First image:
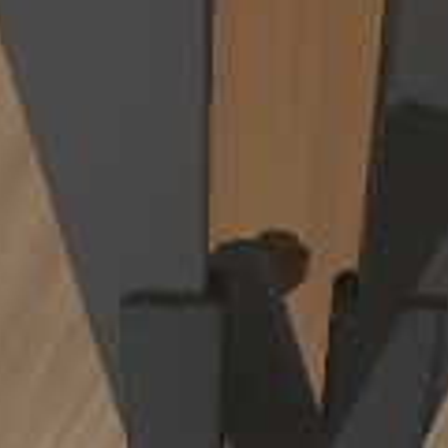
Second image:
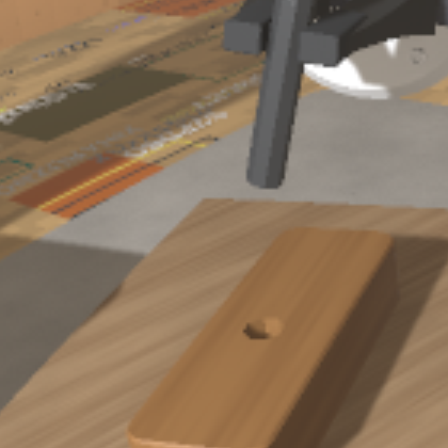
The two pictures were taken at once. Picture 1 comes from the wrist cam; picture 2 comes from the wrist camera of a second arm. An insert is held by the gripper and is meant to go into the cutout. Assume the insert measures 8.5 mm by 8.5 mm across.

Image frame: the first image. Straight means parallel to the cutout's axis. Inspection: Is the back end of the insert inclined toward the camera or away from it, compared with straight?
The back end is inclined 7° toward the camera.

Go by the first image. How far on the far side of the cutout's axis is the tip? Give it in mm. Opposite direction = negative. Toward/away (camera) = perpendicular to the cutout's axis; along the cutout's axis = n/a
-11.0

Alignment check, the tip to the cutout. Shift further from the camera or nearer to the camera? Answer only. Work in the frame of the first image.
further

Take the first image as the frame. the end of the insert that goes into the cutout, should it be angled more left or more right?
right

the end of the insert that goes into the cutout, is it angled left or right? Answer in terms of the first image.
left

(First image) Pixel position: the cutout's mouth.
(277, 263)

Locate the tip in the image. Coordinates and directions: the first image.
(237, 275)

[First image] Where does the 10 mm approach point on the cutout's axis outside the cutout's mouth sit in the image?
(265, 289)

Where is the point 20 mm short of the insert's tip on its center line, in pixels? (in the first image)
(254, 348)

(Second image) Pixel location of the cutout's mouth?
(264, 328)

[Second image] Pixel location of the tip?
(264, 180)

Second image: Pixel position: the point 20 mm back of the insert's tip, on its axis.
(277, 104)

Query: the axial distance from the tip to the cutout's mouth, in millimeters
34.1

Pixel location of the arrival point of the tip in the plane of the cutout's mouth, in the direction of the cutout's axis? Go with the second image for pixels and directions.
(282, 304)

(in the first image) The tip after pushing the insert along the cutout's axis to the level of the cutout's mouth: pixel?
(282, 181)
